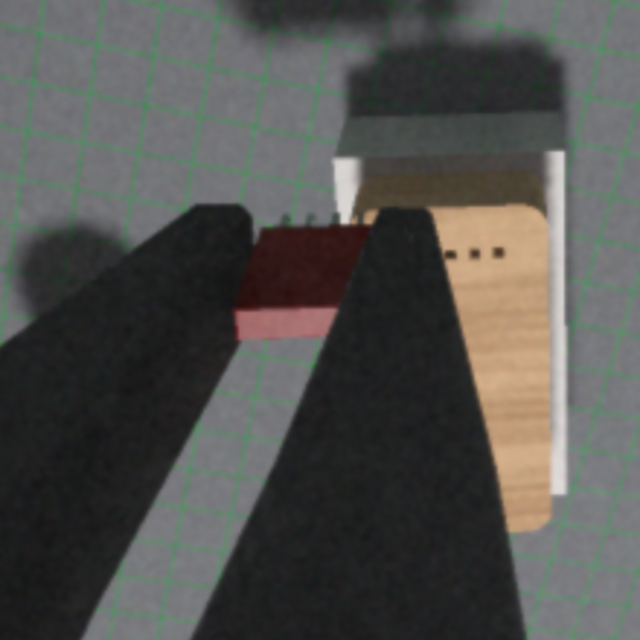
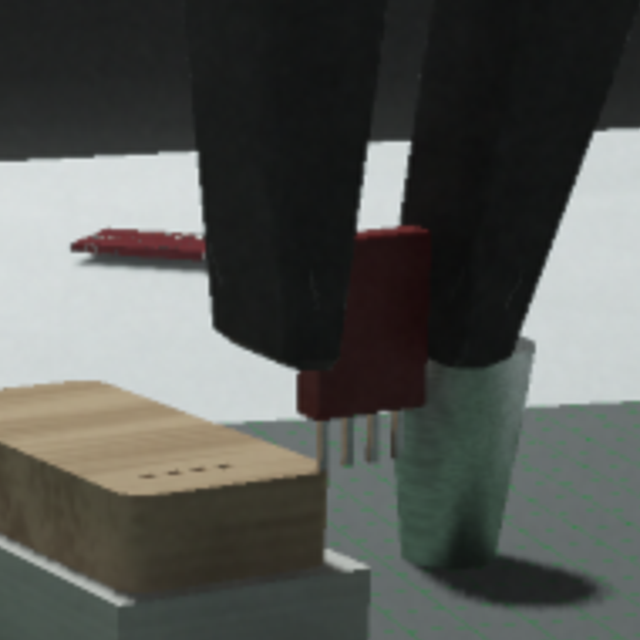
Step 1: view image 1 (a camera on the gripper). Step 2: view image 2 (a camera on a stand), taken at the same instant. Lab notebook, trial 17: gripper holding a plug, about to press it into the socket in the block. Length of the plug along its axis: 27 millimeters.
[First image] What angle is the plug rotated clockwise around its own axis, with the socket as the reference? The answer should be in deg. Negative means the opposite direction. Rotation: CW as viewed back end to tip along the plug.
1

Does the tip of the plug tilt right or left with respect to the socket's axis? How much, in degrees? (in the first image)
1 degree left

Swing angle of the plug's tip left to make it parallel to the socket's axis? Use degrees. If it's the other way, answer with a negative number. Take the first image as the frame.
-1

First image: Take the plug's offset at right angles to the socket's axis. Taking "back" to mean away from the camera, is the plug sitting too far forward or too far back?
too far forward

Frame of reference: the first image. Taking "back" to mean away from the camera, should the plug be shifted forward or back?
back

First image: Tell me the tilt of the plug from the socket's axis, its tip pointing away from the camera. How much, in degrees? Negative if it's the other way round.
0

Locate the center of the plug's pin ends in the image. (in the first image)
x=324, y=216

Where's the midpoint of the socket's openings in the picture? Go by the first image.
x=462, y=254

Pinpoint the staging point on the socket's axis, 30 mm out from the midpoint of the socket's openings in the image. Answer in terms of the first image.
x=455, y=377

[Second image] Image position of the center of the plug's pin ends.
x=359, y=463

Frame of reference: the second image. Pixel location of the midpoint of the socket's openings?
x=187, y=471

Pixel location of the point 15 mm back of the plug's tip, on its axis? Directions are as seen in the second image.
x=363, y=338

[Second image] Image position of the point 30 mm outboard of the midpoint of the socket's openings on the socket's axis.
x=194, y=215

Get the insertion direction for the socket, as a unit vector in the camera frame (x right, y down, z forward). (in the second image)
[0.01, 0.95, 0.32]

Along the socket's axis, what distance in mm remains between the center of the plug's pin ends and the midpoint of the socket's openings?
0.3 mm

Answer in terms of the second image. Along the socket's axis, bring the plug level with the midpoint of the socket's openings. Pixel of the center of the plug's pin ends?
x=359, y=466

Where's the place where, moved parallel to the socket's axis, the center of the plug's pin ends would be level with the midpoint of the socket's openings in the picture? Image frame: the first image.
x=324, y=215

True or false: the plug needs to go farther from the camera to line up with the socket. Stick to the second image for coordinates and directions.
False

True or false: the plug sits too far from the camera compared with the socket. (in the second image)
True
